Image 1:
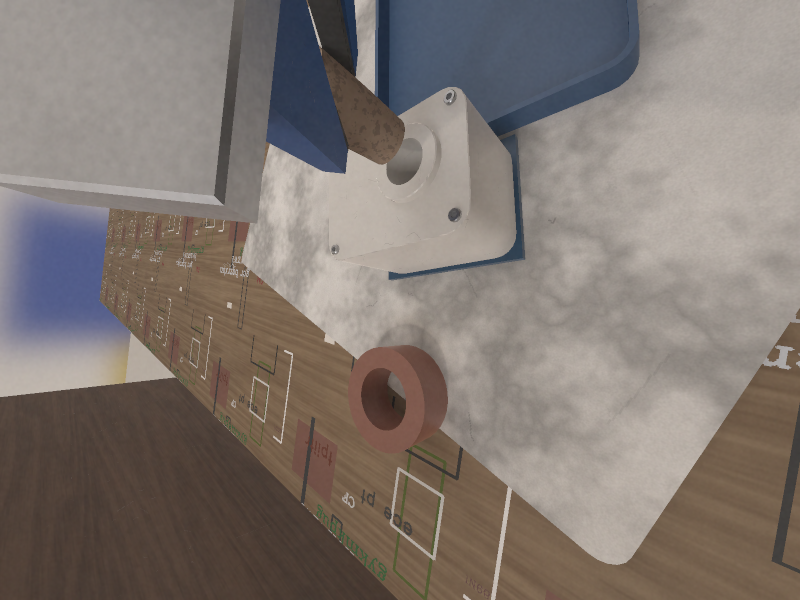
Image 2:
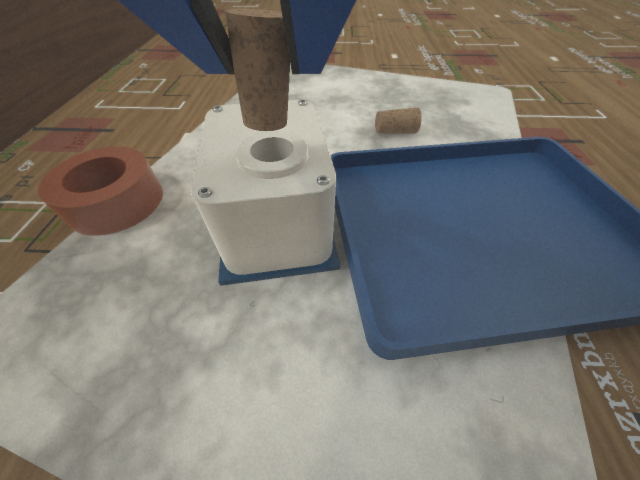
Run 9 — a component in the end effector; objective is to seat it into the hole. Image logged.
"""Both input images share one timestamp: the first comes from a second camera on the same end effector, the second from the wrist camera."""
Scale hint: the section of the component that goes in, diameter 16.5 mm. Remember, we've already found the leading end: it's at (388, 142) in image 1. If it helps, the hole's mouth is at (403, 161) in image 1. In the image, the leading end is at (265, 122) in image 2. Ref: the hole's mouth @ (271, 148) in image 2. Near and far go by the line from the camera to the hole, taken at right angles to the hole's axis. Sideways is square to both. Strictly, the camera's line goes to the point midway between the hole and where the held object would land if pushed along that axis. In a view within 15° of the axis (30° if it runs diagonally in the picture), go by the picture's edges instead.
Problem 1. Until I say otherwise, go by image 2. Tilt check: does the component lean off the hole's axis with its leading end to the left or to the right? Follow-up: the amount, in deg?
5.5 degrees left
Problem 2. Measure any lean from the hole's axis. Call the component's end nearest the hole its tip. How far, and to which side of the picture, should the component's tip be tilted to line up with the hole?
5.5° to the right
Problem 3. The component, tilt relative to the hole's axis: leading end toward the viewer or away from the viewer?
Toward
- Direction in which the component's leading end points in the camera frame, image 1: [0.71, 0.15, 0.69]
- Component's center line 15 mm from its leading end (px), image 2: (262, 72)
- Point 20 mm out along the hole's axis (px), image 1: (363, 134)
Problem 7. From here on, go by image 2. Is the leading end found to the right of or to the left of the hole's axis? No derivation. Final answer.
Left
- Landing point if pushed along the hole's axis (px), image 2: (270, 155)
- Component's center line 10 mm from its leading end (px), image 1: (363, 124)
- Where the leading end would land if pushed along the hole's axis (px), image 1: (412, 159)
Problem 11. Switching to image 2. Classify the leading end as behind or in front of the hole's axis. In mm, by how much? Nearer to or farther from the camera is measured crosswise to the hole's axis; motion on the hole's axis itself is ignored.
4 mm in front
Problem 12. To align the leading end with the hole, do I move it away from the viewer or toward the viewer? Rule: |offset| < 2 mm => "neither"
Away
